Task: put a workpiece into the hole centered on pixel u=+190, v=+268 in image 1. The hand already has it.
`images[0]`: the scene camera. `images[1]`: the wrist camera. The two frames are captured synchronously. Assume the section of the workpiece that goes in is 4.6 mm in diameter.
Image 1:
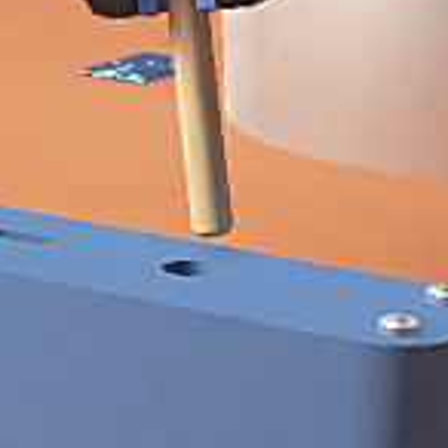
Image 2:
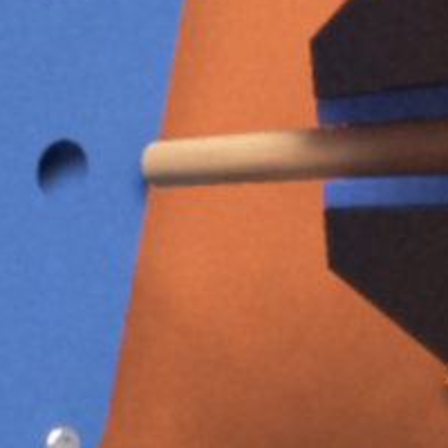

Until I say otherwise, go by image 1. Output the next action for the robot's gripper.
Tilt the workpiece's back end 9° to the right and 4° toward the viewer, pivoting on its tip. Shift the workpiece 2.4 mm to the left and 10.0 mm toward the viewer. Then push it straight in.
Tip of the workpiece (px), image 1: (213, 234)
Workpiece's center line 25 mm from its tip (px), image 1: (188, 13)
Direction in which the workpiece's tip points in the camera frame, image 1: [0.12, 0.99, 0.07]
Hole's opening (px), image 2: (62, 170)
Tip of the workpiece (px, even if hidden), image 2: (155, 165)
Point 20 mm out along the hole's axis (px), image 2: (199, 202)
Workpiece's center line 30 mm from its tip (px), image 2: (395, 148)
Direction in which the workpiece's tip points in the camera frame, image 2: [-0.51, 0.08, 0.86]
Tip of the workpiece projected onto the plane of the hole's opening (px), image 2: (146, 163)
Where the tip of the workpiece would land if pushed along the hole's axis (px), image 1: (213, 245)
